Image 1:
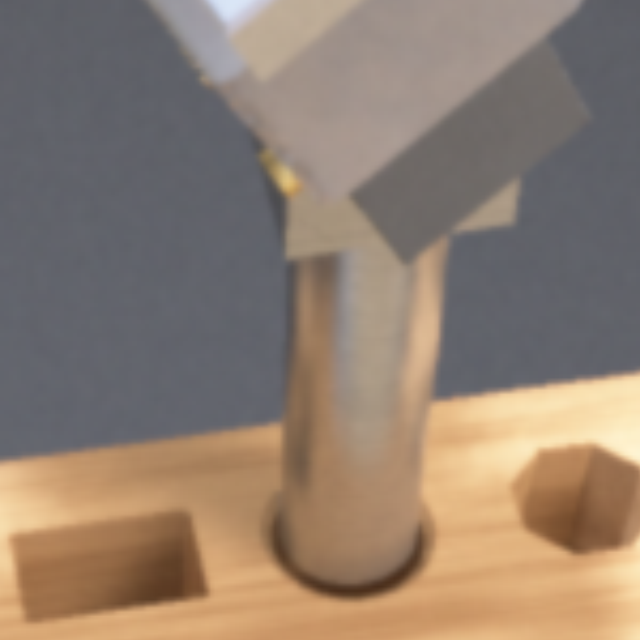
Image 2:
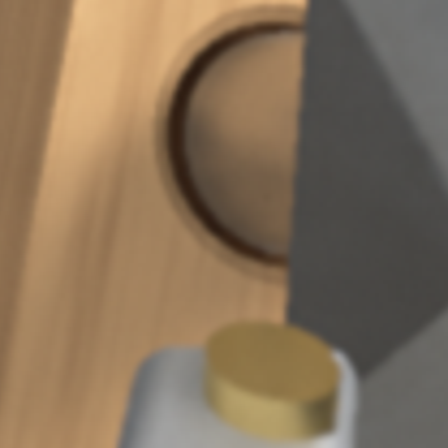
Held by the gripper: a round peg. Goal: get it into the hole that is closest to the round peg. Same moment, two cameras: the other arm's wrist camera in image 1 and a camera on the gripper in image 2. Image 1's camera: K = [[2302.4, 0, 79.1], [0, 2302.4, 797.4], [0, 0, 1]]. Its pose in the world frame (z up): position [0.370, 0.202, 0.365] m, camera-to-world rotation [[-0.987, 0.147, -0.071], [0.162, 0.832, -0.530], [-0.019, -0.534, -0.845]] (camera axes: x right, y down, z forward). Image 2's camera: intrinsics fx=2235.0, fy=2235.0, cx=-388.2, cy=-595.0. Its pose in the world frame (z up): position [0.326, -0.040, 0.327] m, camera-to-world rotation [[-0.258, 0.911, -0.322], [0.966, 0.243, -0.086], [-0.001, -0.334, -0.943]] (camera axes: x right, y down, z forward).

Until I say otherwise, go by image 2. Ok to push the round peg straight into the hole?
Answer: Not yet. Tilt the round peg's back end 2.3 degrees up in the image, pivoting on its leading end. Then slide it straight in.
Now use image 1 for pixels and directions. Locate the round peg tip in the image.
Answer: (348, 529)
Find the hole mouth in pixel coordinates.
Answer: (348, 531)
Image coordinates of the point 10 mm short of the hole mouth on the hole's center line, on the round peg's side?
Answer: (354, 482)
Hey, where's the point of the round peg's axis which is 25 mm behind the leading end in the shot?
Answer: (356, 404)
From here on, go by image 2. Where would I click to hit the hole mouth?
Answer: (288, 142)
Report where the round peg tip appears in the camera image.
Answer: (291, 143)
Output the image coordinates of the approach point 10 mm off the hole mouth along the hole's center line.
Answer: (323, 140)
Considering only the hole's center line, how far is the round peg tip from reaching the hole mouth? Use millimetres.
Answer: 0.5 mm
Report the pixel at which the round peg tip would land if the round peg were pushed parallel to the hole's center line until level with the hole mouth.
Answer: (289, 143)
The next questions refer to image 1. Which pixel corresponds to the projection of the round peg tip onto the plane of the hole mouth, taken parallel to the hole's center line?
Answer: (347, 531)
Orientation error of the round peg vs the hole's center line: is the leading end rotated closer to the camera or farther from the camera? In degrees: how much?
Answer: 1.2 degrees farther
